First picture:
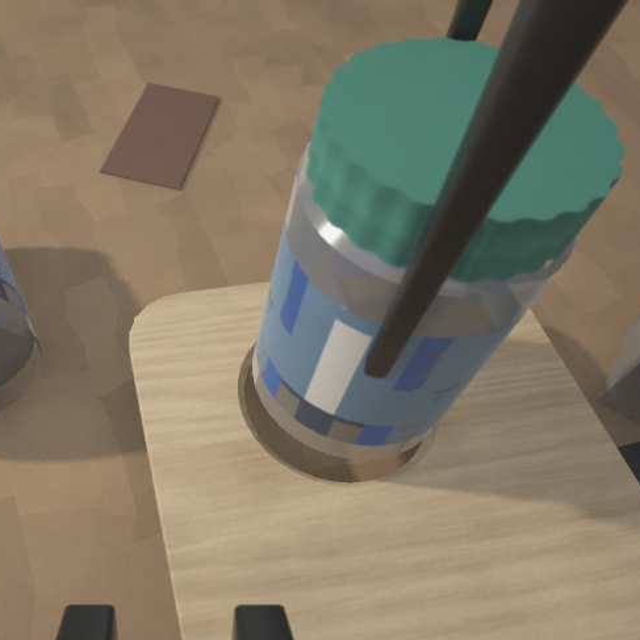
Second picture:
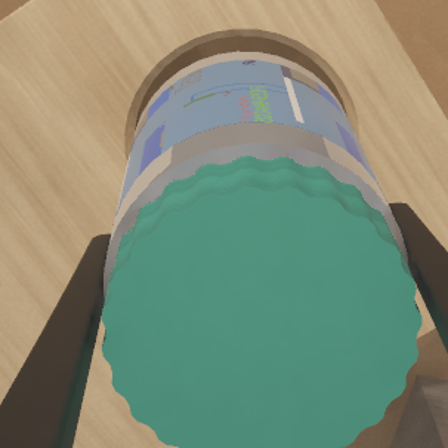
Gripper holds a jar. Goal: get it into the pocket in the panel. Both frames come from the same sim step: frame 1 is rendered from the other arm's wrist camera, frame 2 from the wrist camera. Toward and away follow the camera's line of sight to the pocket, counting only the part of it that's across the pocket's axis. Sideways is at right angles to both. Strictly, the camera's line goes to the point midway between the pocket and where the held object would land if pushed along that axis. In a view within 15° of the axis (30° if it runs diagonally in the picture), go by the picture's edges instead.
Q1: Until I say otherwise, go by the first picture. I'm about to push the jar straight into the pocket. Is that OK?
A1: Yes. It's lined up and straight, so guide it straight in.
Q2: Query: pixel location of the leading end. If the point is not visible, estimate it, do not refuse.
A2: (345, 378)
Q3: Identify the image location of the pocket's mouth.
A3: (337, 394)
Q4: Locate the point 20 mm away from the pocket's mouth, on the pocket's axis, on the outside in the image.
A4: (358, 349)
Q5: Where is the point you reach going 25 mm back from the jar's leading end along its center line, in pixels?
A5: (375, 314)
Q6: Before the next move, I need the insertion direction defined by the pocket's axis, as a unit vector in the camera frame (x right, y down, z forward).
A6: [-0.03, 0.53, 0.85]
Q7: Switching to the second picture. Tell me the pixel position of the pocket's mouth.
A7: (242, 144)
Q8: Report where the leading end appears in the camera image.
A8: (243, 157)
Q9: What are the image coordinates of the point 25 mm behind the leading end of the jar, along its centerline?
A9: (248, 203)
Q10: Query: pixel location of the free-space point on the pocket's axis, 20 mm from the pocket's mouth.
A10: (246, 177)
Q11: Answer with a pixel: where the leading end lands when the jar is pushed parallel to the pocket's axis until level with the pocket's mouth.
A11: (241, 144)
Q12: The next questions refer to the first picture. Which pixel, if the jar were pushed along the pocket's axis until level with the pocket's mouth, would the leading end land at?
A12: (337, 394)
